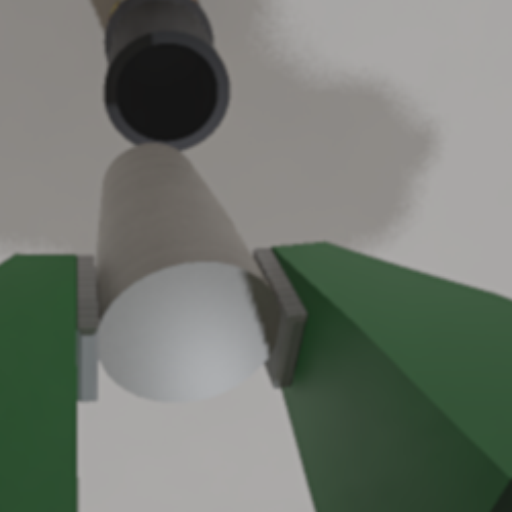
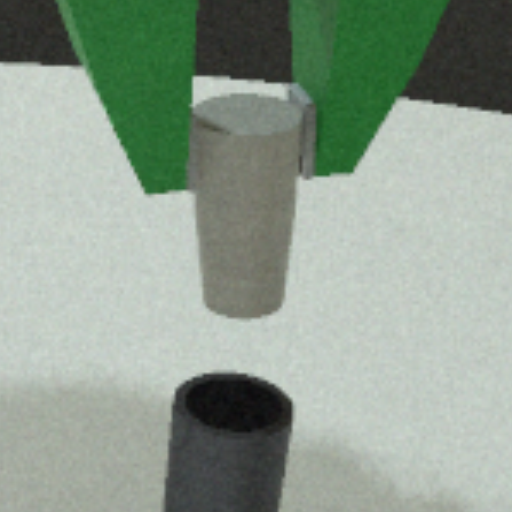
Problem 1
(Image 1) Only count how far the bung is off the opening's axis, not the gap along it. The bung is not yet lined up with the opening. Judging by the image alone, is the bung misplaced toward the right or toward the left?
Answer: Toward the left

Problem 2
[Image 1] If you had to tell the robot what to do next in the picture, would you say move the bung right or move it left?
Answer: I'd say move it right.

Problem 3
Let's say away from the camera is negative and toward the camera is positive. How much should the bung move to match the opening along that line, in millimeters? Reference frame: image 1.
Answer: +9.8 mm

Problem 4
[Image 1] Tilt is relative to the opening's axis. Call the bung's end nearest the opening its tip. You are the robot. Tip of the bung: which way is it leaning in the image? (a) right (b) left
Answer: b

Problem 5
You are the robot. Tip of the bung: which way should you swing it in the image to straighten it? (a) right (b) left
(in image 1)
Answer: a

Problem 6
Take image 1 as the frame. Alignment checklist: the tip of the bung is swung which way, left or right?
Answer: left
